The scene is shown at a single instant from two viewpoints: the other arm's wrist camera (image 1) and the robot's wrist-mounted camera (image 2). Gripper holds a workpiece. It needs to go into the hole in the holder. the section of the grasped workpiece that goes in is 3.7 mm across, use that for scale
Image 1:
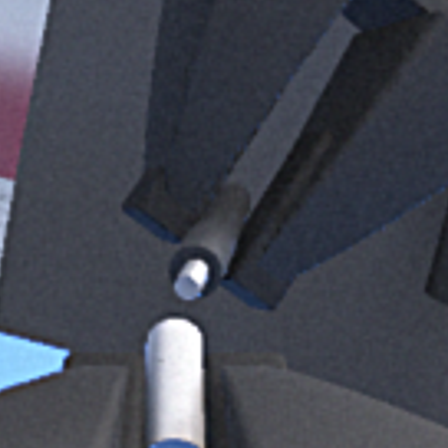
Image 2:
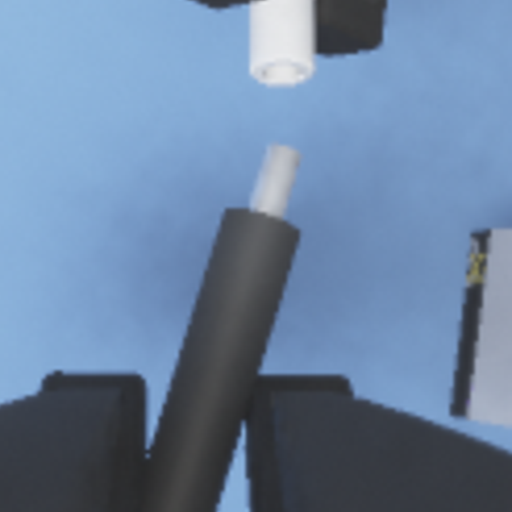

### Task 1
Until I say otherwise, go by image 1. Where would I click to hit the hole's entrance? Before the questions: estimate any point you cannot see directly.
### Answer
x=174, y=340

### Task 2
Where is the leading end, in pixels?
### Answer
x=187, y=287

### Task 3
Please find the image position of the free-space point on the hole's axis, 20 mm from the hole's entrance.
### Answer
x=174, y=263

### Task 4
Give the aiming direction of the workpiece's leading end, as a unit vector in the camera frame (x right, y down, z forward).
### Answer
[-0.15, 0.25, -0.96]

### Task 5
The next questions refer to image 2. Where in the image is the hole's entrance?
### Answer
x=282, y=73

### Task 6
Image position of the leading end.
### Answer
x=284, y=151

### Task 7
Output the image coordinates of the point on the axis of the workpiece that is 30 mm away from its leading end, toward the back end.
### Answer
x=196, y=437

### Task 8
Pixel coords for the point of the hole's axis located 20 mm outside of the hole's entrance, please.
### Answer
x=285, y=254

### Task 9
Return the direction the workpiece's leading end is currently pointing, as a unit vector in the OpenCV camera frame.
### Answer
[0.29, -0.93, 0.21]

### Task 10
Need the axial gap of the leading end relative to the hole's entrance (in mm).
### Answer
10.0 mm

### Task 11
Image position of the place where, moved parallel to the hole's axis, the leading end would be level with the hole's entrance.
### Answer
x=282, y=62

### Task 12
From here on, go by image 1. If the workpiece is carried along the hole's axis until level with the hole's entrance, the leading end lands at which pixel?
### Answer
x=188, y=327

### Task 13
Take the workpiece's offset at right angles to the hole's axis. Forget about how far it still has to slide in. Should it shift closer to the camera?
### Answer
No

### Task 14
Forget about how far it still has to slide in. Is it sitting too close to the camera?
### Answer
Yes

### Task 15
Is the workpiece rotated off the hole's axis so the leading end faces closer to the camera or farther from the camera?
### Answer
closer

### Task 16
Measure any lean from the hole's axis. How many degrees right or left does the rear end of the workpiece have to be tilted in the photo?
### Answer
9.1° left.

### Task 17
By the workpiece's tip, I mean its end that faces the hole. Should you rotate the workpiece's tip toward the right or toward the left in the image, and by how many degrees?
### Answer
Toward the right, 9.1°
